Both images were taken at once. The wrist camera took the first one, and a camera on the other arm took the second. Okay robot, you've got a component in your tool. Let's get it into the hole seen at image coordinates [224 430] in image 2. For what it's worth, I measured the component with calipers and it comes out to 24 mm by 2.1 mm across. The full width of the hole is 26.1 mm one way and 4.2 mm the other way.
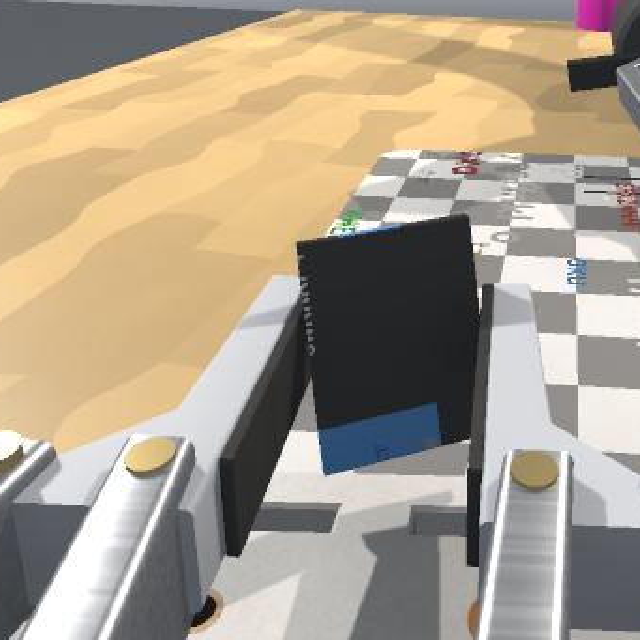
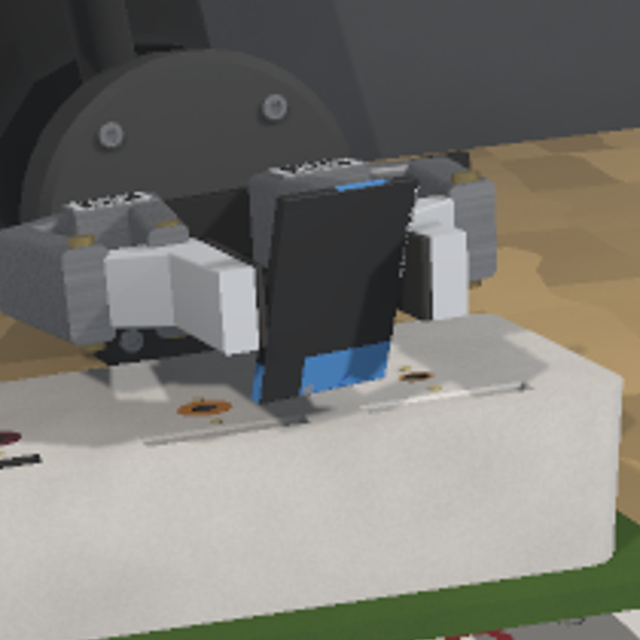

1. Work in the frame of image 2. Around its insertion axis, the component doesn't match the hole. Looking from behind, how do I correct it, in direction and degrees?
Clockwise by 20°
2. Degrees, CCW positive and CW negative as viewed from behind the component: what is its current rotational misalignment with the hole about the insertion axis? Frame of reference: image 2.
20°
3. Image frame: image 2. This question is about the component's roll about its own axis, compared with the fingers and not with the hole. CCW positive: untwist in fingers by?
-19°
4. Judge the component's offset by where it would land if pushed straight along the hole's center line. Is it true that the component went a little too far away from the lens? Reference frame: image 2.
No
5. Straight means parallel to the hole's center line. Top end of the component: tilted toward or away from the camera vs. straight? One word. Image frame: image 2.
toward
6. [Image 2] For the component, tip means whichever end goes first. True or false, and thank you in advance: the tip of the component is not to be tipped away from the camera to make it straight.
True
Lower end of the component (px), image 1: [409, 451]
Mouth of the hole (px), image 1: [509, 522]
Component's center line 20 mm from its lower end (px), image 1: [394, 312]
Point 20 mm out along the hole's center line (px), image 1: [511, 392]
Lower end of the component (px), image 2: [318, 389]
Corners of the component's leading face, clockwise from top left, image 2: [251, 400], [376, 373], [384, 378], [259, 405]
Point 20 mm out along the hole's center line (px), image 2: [217, 308]
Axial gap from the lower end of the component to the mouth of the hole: 6.2 mm
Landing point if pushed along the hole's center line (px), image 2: [319, 427]
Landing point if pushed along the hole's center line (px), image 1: [410, 488]
